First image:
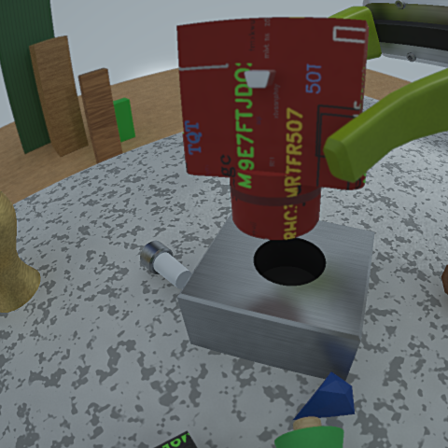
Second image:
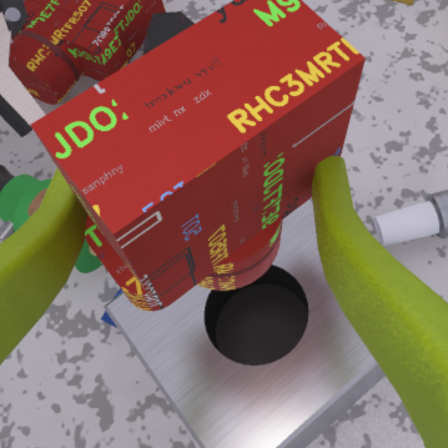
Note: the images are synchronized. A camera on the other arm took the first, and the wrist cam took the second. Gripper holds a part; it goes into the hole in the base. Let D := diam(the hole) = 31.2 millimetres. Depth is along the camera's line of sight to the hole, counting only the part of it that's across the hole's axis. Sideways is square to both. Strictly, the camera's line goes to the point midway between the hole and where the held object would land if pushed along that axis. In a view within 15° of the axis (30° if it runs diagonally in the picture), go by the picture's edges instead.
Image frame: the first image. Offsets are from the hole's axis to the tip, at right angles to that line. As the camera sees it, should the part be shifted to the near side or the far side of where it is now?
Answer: the far side
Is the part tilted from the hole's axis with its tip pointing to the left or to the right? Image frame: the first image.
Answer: right
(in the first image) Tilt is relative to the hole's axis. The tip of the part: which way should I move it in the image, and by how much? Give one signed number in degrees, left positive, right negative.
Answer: 2°
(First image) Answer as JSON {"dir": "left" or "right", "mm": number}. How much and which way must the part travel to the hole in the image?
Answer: {"dir": "right", "mm": 6.1}
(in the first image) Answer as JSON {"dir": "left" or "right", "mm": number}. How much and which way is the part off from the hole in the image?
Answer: {"dir": "left", "mm": 6.1}
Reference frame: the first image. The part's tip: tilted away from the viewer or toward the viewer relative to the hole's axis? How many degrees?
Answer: toward, 8°
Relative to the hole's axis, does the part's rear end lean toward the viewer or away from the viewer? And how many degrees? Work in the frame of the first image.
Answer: away, 8°
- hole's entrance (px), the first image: [289, 259]
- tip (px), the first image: [275, 218]
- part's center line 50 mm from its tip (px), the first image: [276, 72]
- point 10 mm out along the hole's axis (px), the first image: [291, 241]
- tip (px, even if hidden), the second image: [223, 236]
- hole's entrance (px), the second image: [255, 312]
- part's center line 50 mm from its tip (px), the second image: [209, 139]
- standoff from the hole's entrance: 29.0 mm
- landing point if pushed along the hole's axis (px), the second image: [240, 275]
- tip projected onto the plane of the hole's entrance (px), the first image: [274, 277]
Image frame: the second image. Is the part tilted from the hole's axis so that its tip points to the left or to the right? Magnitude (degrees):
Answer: left, 5°
